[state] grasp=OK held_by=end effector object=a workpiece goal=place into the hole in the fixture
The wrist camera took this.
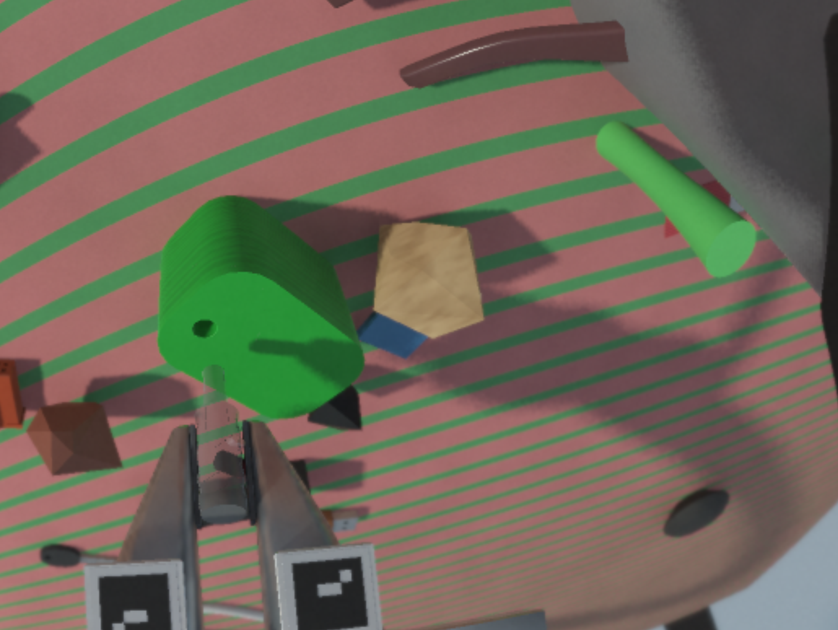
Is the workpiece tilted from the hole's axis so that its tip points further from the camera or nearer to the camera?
Nearer
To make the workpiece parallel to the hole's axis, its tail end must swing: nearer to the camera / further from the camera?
Nearer
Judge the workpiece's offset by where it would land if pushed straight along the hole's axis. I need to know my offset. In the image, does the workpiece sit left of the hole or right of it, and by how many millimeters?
Right of it, 1 mm
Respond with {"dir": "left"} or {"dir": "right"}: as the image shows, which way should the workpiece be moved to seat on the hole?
{"dir": "left"}
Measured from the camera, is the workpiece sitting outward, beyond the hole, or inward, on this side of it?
Outward
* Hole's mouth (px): (204, 329)
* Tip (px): (213, 371)
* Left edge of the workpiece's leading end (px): (202, 372)
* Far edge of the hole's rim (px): (205, 337)
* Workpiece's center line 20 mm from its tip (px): (219, 451)
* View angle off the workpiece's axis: 49°
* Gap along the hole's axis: 9 mm
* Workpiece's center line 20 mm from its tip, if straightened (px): (218, 447)
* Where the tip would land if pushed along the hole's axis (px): (211, 343)
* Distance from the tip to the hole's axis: 5 mm
